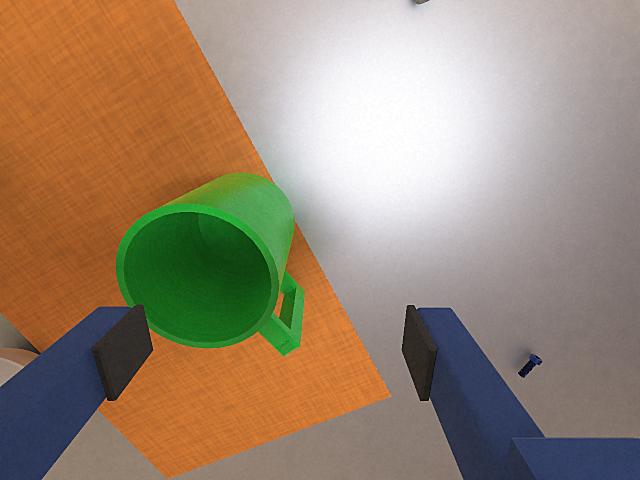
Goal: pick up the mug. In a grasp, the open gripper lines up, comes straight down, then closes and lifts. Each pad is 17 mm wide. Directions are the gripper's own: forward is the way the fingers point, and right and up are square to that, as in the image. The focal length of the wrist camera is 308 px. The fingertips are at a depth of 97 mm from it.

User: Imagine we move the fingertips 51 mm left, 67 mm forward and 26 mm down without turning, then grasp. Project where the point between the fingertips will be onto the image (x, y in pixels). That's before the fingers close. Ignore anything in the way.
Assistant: (201, 292)

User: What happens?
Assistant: A finger hits the mug on the way in.

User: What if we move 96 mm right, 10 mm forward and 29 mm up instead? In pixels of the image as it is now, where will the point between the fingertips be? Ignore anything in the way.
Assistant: (581, 230)

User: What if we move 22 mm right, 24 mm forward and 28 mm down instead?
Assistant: (340, 349)

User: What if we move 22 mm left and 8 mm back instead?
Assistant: (197, 344)

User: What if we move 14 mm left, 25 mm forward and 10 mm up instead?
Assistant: (247, 263)
